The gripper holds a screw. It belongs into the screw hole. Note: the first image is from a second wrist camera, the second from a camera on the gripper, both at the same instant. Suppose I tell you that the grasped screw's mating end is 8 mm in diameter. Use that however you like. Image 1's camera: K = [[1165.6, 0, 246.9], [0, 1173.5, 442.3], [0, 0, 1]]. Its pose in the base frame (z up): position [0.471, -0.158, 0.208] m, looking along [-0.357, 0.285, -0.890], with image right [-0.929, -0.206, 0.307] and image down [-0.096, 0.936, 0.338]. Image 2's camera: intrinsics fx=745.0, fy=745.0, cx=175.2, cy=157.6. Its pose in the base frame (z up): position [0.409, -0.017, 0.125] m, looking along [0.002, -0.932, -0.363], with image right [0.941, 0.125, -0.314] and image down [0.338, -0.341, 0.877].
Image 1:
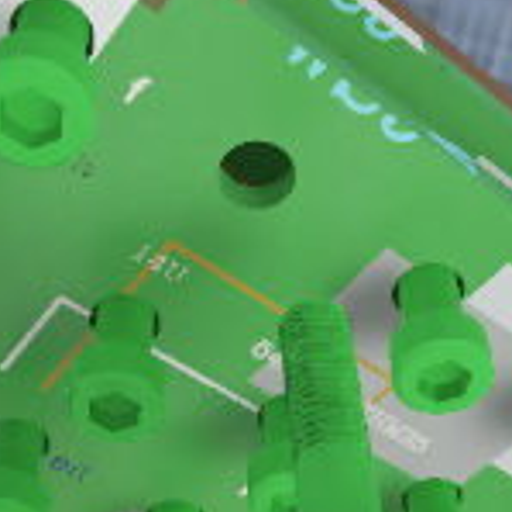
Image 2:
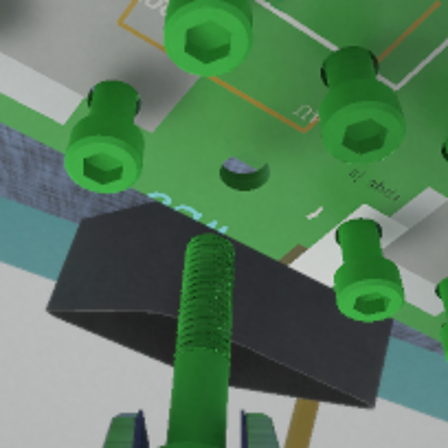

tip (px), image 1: (313, 324)
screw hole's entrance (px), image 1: (256, 176)
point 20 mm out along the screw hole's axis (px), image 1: (257, 277)
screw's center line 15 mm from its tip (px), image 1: (326, 421)
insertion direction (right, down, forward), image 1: [0.00, -0.71, 0.70]
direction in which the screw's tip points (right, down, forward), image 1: [-0.05, -0.71, 0.70]
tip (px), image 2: (210, 249)
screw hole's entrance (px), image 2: (244, 172)
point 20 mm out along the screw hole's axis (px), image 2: (248, 253)
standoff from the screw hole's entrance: 22.8 mm
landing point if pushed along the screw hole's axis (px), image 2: (211, 156)
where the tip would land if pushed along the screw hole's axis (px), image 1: (306, 206)
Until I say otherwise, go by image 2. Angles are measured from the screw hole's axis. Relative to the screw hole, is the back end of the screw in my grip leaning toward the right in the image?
No
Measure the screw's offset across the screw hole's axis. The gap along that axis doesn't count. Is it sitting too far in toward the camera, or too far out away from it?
Too far in toward the camera
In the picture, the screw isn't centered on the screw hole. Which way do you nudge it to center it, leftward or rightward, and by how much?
Rightward, 6.2 mm
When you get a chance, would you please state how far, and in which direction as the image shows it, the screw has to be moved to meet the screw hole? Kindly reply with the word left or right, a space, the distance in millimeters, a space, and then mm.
right 6.2 mm
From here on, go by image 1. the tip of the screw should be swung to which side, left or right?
right
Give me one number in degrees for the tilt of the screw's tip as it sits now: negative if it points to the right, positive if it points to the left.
+3°
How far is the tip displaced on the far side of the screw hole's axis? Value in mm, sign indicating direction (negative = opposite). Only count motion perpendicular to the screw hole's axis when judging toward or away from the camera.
4.6
